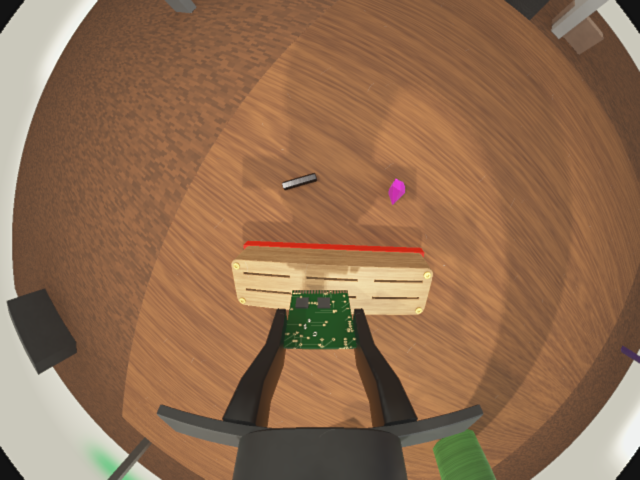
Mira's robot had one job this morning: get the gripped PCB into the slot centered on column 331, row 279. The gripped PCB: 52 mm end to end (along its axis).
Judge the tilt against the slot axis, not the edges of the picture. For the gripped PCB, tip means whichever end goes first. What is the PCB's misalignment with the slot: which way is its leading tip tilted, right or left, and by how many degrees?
Left, 6 degrees

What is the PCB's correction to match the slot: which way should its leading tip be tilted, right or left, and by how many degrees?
Right, 6 degrees

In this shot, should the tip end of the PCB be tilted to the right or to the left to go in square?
It should be tilted to the right.

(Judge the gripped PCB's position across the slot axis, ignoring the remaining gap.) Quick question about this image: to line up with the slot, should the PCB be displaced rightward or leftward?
It should be displaced rightward.

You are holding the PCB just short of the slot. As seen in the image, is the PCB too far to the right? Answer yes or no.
No

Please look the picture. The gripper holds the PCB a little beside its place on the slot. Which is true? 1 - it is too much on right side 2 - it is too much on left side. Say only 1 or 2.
2

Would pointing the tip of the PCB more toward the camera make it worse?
Yes
